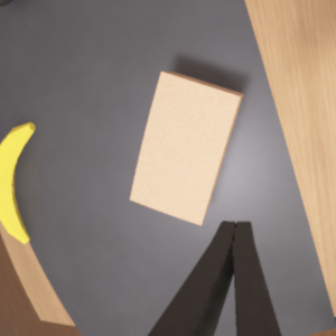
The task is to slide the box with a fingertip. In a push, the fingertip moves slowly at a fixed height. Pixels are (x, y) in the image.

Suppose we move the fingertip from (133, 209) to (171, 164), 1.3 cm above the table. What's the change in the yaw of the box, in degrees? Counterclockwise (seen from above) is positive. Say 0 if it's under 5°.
0
